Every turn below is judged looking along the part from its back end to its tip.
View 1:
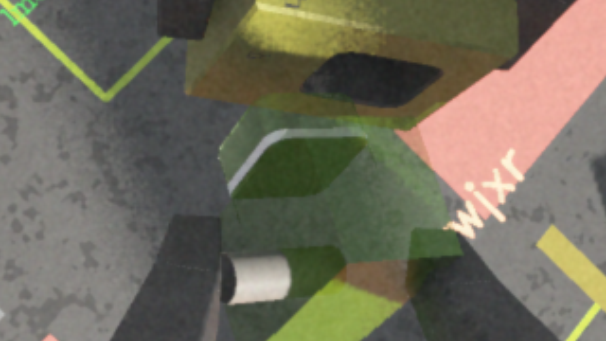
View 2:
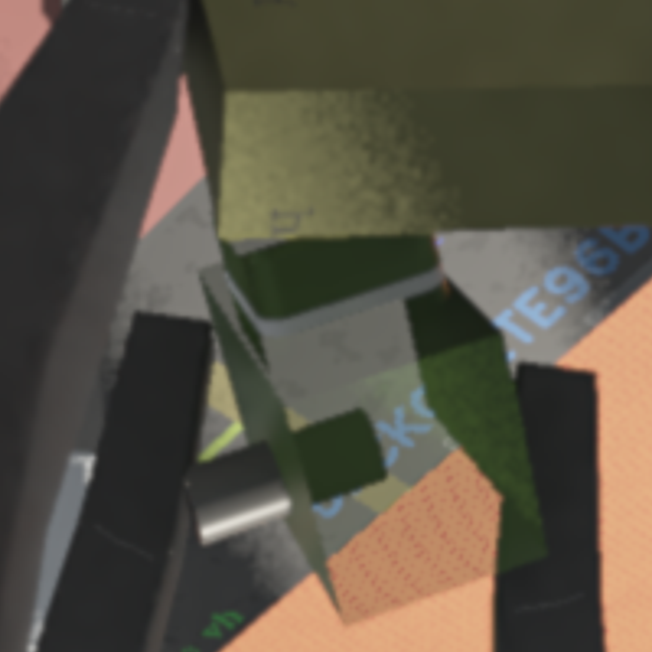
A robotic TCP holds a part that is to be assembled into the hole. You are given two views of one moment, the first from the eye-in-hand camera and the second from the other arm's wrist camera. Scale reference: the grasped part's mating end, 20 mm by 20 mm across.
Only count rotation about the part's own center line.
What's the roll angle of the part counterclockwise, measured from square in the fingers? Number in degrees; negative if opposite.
-21.6
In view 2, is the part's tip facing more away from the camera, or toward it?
toward
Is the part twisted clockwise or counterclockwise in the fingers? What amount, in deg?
21.6 deg clockwise
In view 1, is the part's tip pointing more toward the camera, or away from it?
away
